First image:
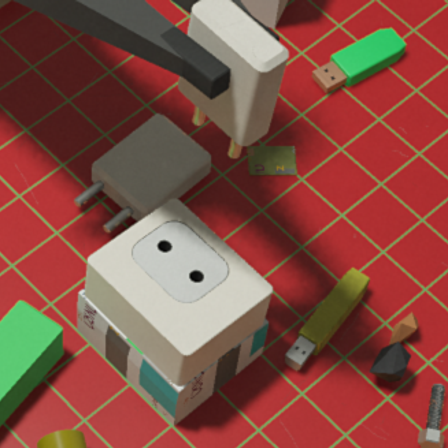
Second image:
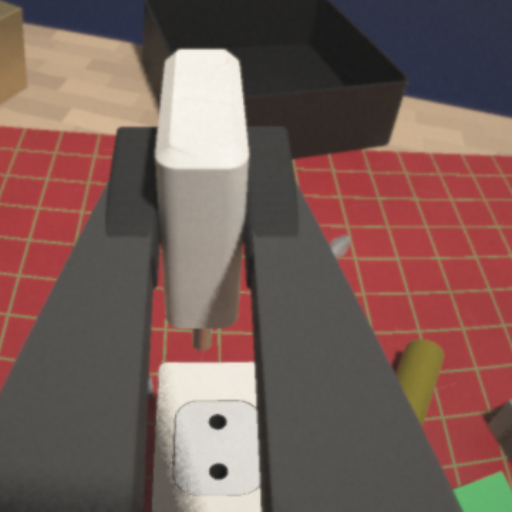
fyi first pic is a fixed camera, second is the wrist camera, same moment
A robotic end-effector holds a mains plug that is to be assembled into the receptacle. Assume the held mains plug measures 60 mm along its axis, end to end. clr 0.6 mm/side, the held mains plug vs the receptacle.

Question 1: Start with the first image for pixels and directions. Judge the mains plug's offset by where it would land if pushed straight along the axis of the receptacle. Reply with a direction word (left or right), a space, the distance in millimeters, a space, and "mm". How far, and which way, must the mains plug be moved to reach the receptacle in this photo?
left 4 mm

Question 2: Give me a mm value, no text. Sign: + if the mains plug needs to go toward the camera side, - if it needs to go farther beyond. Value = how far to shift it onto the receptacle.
4

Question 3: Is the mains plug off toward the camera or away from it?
away
